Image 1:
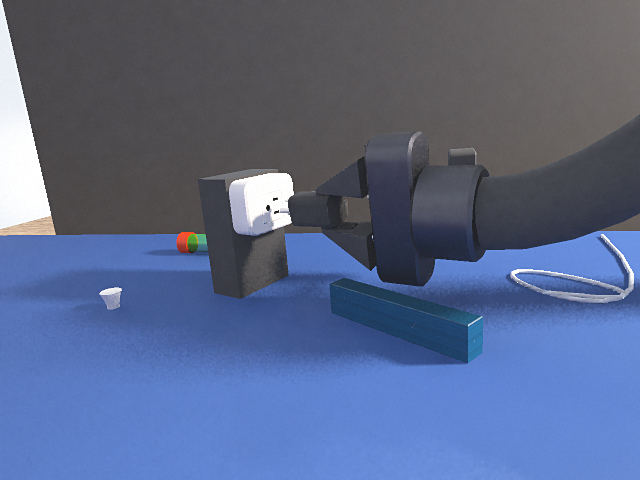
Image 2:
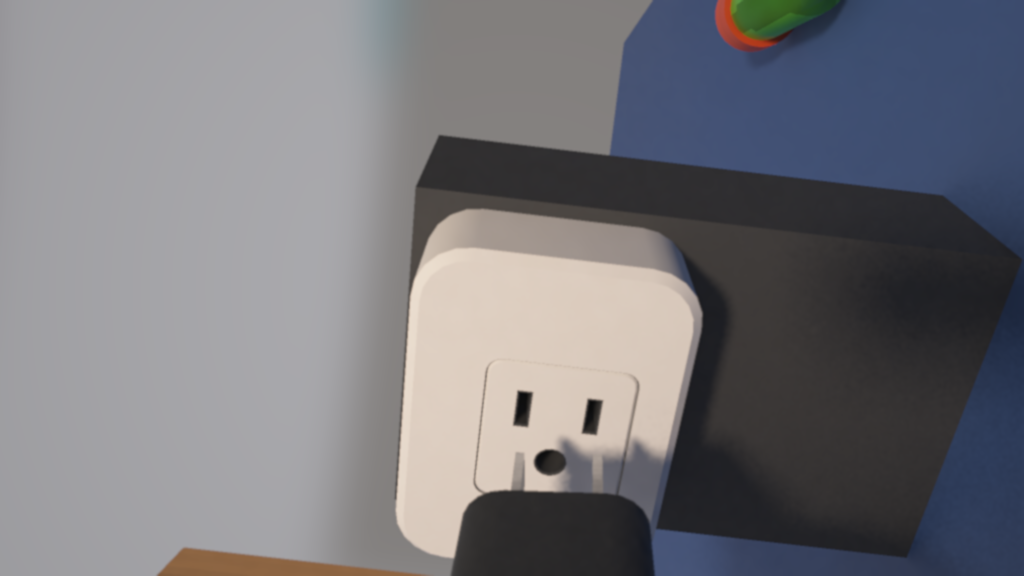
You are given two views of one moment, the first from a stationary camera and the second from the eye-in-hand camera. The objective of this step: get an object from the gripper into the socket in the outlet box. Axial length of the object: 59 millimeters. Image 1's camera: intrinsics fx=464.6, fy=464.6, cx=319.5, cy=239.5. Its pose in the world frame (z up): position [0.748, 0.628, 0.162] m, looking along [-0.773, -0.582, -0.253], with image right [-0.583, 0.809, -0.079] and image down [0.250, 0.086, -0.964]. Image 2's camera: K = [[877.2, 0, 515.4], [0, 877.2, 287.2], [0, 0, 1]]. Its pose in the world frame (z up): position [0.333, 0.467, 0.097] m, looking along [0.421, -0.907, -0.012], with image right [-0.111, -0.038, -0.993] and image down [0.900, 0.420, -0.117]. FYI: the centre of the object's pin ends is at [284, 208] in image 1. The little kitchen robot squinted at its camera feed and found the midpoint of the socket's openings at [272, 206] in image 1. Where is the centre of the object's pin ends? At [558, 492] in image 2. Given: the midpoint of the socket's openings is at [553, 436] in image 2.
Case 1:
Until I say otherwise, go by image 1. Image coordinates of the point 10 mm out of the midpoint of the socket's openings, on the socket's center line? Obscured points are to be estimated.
[280, 207]

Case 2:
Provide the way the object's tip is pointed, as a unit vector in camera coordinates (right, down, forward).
[-0.80, -0.05, 0.59]

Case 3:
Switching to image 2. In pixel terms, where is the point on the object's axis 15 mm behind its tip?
[555, 554]

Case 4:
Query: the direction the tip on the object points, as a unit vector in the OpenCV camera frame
[0.07, -0.42, 0.91]

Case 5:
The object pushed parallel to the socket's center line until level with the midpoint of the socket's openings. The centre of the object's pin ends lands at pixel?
[558, 439]

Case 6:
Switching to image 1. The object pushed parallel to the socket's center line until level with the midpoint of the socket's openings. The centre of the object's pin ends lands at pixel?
[272, 207]

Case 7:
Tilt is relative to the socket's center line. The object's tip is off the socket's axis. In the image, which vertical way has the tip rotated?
Down

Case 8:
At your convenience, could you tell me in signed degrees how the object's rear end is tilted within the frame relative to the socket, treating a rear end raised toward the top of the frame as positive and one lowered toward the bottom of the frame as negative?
+2.0°

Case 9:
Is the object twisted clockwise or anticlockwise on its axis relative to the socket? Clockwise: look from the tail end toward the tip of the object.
anticlockwise

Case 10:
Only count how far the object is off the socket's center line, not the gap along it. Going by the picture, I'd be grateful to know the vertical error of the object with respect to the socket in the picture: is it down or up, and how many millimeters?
Down, 1 mm

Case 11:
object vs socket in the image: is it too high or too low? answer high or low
low

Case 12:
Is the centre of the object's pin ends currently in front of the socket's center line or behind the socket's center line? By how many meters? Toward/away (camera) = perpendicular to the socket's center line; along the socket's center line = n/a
0.000 m

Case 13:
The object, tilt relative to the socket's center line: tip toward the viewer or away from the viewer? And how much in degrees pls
away, 0.6°

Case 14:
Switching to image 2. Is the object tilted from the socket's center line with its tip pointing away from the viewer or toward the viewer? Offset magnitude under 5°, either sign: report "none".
none
